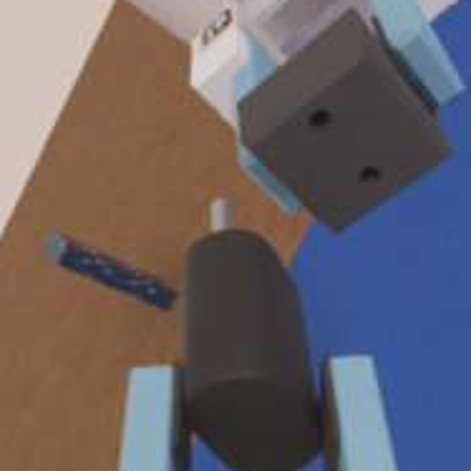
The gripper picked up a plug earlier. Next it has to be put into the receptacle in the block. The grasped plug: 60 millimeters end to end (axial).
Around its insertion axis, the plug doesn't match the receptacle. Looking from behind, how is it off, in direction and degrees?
Clockwise by 14°

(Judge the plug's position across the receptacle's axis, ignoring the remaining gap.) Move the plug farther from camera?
No

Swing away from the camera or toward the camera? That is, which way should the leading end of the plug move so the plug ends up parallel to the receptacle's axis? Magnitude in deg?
0°

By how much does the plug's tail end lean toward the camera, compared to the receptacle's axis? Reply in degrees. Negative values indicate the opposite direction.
0

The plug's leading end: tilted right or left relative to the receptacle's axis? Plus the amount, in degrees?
left, 1°

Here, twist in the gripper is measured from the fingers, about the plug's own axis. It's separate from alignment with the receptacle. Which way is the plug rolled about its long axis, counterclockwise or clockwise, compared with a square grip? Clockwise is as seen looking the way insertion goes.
counterclockwise

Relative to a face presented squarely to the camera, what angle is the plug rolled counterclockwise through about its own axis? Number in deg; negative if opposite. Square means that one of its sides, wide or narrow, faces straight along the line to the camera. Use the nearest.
24
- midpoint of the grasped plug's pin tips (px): [239, 234]
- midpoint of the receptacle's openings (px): [346, 149]
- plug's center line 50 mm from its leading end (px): [252, 389]
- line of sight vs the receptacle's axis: 32°
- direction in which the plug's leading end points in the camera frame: [-0.07, -0.69, 0.72]
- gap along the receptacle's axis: 1 mm
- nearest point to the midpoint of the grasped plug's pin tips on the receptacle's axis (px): [346, 150]
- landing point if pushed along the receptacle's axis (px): [238, 232]
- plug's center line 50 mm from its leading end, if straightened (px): [249, 390]
